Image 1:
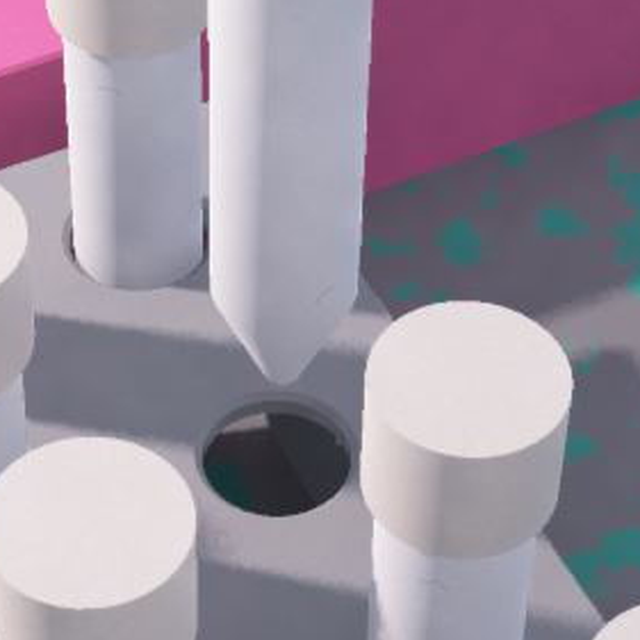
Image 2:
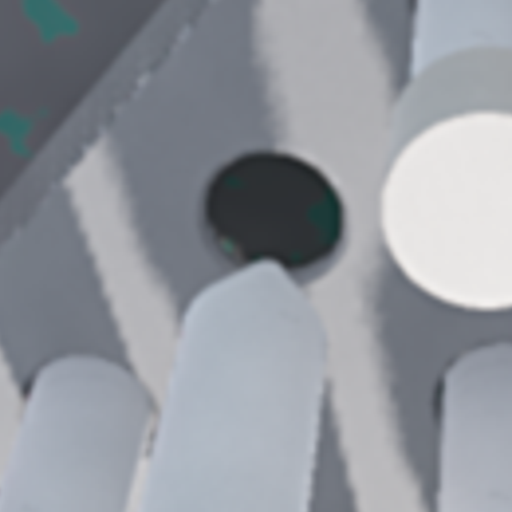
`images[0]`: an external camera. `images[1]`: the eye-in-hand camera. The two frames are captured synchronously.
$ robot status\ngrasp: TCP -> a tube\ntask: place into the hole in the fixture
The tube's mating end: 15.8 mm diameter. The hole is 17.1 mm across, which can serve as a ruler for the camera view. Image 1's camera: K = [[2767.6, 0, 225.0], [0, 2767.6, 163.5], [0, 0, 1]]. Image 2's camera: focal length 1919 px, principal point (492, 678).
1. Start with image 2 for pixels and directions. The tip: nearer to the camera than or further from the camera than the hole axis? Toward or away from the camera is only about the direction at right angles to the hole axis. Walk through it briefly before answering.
Image 2: tip at (267, 276), hole at (274, 220)
Image 1: tip at (282, 371), hole at (276, 452)
Let g be the gap along the axis, d the offset away from image 2's camera, and s the offset to the right in image 2
s ≈ 0.4 mm
In image 2 it looks 6.4 mm out along the axis: 0.47 g + 0.88 d = 6.4
In image 1 it looks 0.4 mm across the axis (right is positive): -0.84 d - 0.55 s = 0.4
Solving: g = 15.0 mm, d = -0.7 mm
So: Nearer
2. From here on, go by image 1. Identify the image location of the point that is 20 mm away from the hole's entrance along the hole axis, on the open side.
(278, 335)
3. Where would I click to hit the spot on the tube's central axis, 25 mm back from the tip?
(285, 212)
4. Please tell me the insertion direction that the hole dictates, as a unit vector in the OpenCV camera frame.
[0.00, 0.71, 0.70]
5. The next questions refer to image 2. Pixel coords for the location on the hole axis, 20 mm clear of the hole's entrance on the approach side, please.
(258, 303)
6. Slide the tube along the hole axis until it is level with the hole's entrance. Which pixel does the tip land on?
(278, 215)
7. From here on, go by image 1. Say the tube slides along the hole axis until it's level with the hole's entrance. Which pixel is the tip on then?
(280, 458)
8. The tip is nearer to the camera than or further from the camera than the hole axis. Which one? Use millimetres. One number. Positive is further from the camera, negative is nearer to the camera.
-0.8
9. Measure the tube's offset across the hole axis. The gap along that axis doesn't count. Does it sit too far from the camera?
No.
